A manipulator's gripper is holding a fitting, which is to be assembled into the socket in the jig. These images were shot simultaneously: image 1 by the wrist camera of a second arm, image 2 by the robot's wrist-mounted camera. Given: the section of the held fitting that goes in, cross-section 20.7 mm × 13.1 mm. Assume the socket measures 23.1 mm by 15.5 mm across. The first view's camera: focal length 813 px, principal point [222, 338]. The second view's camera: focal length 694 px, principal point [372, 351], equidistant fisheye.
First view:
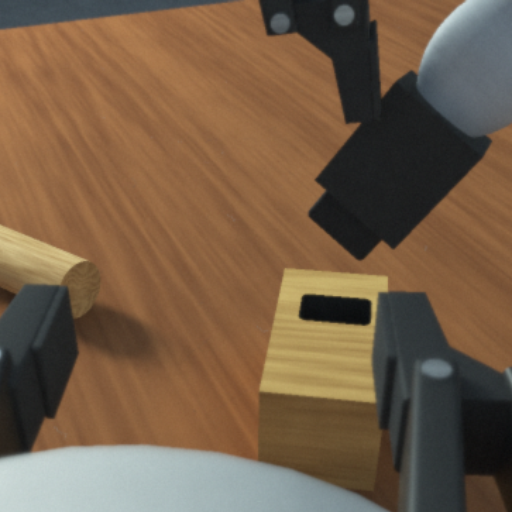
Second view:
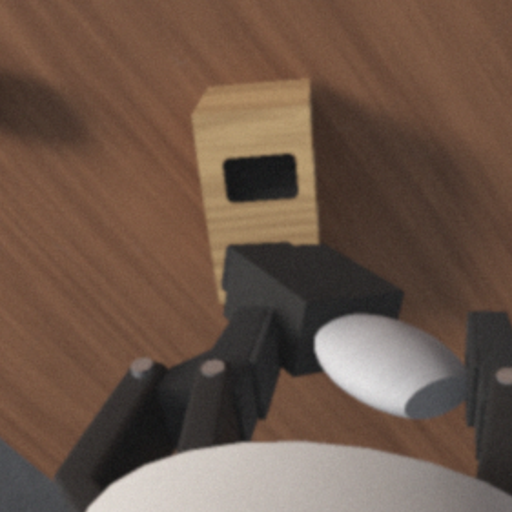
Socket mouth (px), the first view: [335, 309]
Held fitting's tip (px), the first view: [339, 231]
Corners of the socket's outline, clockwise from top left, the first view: [302, 293], [372, 299], [371, 326], [297, 319]
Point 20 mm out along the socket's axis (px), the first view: [340, 256]
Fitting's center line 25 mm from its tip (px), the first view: [396, 167]
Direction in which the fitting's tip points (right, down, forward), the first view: [-0.53, 0.62, 0.58]
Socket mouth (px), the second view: [260, 178]
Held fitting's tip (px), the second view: [254, 264]
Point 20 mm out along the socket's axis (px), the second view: [256, 203]
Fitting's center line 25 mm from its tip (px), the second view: [304, 299]
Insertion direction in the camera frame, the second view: [-0.08, -0.58, 0.81]
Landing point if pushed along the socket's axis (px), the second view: [262, 212]
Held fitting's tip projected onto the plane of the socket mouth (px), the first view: [331, 330]
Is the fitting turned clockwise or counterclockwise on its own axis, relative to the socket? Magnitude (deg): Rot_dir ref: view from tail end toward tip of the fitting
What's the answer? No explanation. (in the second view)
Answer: 17 degrees clockwise
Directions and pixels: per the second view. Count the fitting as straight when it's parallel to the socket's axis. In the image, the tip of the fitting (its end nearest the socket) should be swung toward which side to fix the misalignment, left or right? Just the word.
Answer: right
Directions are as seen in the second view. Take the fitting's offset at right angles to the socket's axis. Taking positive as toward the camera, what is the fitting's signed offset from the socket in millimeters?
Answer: -11.5 mm
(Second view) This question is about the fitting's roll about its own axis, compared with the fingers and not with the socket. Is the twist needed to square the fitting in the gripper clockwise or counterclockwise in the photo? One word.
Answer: counterclockwise
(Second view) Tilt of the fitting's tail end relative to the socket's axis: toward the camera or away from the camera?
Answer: Toward
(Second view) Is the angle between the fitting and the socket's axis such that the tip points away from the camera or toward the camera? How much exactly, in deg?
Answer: 9 degrees away
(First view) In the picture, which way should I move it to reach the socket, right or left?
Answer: right
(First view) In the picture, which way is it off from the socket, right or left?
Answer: left
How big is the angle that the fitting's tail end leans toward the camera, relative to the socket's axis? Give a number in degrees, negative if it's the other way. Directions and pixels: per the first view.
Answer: 1
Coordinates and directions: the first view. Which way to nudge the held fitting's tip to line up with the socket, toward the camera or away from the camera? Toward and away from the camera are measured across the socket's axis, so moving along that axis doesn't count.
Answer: Away
